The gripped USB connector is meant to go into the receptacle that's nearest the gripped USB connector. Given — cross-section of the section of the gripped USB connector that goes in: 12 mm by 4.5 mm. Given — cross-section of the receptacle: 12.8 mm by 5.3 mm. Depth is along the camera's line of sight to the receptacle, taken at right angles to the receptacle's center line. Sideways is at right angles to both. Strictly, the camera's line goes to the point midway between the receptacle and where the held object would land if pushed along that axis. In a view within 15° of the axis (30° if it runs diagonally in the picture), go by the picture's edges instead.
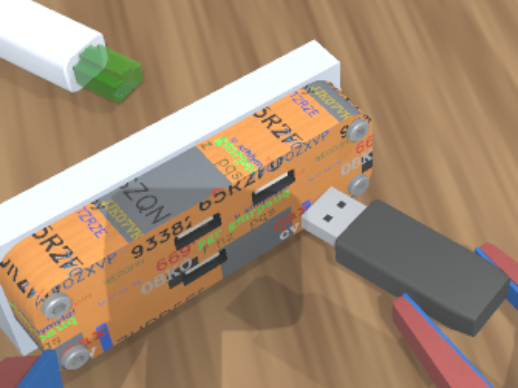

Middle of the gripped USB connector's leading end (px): [316, 206]
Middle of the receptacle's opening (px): [273, 187]
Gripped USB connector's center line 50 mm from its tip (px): [487, 304]
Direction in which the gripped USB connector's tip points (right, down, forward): [-0.84, -0.47, 0.27]
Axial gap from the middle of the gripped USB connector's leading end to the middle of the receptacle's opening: 11 mm
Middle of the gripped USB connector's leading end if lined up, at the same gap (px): [302, 215]
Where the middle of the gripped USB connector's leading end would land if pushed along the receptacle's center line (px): [287, 178]

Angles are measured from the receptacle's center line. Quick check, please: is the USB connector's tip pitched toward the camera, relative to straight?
Yes

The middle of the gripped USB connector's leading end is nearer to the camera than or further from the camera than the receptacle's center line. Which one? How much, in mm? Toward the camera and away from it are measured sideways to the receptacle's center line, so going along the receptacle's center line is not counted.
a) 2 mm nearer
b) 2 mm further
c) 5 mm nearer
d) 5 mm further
b

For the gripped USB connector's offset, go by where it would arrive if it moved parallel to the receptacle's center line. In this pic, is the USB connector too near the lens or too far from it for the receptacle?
Too far

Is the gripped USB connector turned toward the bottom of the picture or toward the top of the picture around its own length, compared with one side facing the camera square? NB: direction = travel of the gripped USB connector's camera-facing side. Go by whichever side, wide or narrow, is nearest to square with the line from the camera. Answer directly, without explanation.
Up

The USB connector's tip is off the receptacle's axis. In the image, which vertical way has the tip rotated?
Down

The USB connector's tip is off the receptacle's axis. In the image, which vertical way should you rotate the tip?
Up

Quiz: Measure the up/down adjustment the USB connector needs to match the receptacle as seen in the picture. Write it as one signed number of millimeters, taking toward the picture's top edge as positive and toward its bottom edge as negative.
-4 mm

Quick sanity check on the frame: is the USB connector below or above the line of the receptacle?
Above
